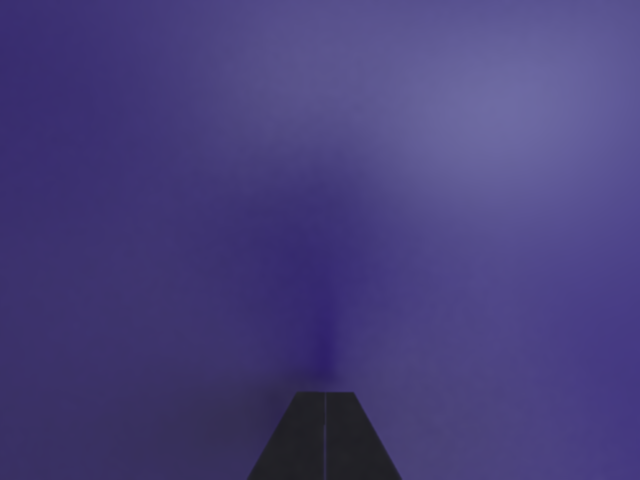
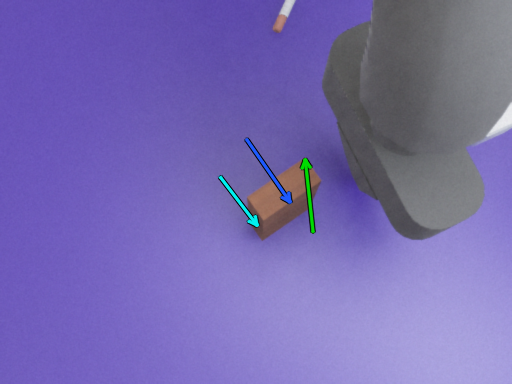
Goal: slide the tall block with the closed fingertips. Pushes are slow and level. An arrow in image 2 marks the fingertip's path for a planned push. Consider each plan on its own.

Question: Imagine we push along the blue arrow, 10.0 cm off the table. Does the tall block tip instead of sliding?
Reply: Yes

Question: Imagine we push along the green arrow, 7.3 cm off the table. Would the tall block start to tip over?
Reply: Yes
